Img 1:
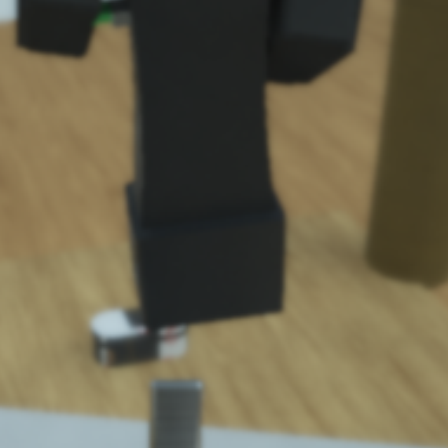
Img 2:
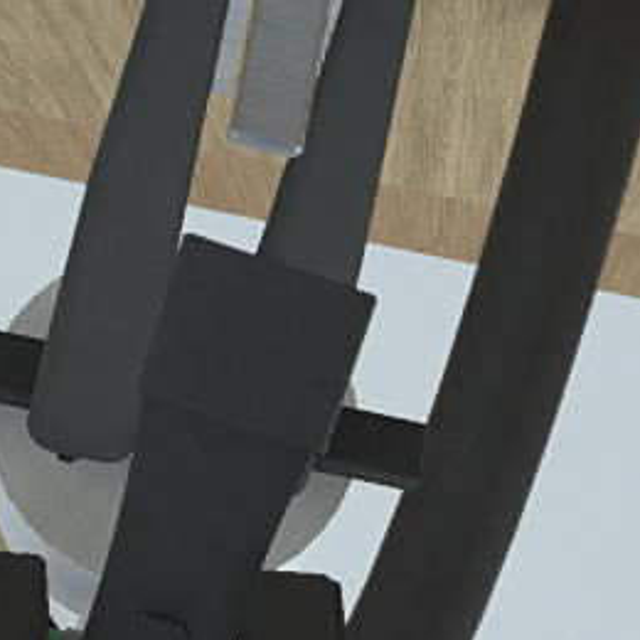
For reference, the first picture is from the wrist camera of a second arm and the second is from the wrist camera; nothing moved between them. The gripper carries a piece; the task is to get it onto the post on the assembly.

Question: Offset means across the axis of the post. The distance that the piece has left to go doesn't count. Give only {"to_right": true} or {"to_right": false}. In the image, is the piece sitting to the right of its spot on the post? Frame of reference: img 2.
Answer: {"to_right": true}
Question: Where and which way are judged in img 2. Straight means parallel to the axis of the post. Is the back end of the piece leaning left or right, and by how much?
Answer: Left, 8°
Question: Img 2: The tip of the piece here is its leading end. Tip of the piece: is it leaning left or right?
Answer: Right.
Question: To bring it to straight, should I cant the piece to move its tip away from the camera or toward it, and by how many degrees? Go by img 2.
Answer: Tip away from the camera, 19°
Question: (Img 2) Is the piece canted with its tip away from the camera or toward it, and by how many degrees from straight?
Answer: Tip toward the camera, 19°
